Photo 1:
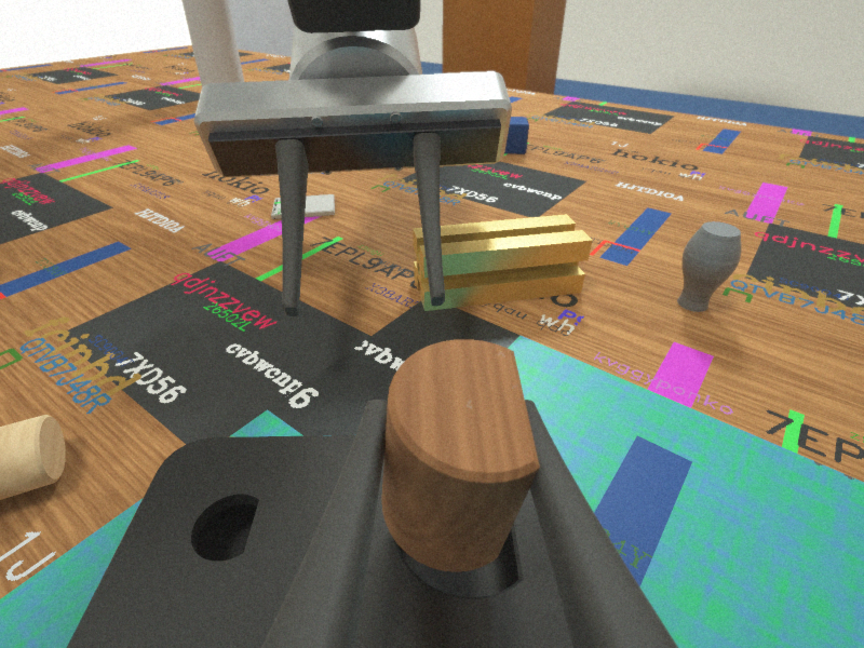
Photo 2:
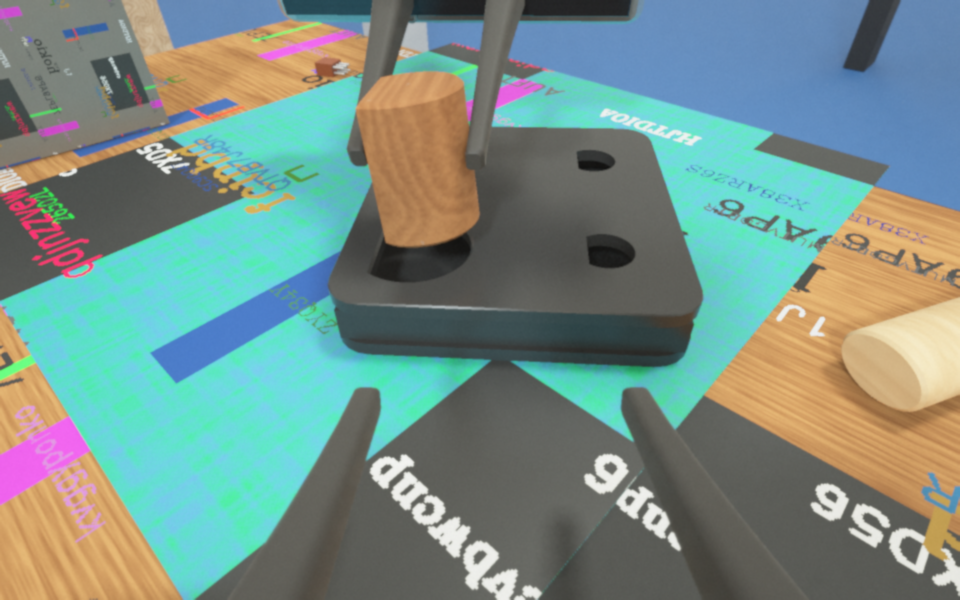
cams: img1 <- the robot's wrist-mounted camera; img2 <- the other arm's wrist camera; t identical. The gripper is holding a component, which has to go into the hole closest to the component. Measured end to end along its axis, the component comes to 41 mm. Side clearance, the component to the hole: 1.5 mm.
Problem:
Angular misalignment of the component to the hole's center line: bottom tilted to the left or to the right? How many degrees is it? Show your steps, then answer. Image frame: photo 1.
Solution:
Bottom at [450, 501]
30 mm back along its center line: [468, 431]
If it were straight, that would be at [453, 419]
The difference has a component of 15.8 px to the right
At about 4.78 px/mm, that's 15.8 / 4.78 = 3.3 mm
Its rear end leans asin(3.3 / 30) = 6° that way, so its bottom points to the left
So: 6 degrees left
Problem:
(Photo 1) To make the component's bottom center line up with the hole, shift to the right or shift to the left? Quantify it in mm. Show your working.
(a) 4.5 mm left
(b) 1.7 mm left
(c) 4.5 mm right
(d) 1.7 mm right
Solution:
Bottom at [450, 501], hole at [467, 521]
Gap along the axis ≈ 8.7 mm
Pushed straight in, it lands at [449, 521]
Its miss has a component of 17.3 px to the left
Scale that way ≈ 3.86 px/mm
Offset = 17.3 / 3.86 = 4.5 mm
So: c
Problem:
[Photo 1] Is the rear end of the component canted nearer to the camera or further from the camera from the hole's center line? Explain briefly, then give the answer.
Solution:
If it were straight, the component would be seen about 33° from end-on
It's seen about 28° from end-on
Its rear end leans 33 - 28 = 5° nearer to the camera, so its bottom points further from the camera
So: Nearer
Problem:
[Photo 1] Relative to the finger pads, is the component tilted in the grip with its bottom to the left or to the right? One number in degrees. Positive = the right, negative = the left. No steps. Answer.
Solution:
-6
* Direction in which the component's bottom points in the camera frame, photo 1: [-0.10, 0.73, 0.68]
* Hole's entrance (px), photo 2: [414, 244]
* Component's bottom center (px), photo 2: [425, 222]
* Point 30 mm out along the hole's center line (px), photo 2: [404, 159]
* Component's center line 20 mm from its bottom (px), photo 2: [414, 161]
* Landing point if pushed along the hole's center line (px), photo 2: [427, 245]
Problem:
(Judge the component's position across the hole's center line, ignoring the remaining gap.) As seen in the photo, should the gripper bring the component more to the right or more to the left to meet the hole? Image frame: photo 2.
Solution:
It should bring it more to the left.
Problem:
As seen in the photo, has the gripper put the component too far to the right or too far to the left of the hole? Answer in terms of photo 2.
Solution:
It has put it too far to the right.
